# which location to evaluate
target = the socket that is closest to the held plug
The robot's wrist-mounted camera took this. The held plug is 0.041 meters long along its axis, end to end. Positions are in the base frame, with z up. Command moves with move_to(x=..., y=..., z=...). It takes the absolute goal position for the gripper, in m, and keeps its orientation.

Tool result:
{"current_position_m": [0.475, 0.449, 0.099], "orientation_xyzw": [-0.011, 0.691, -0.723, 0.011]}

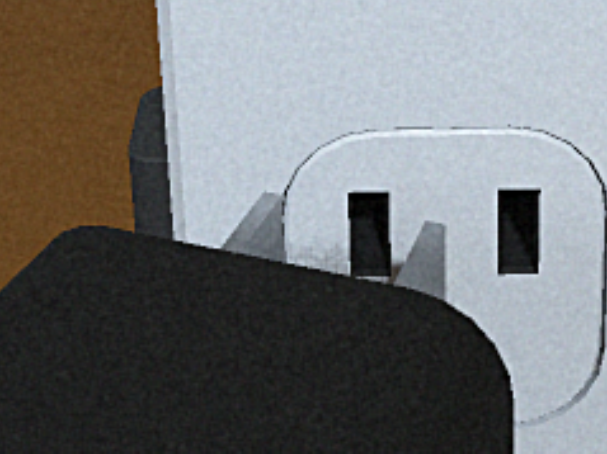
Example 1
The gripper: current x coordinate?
0.475 m
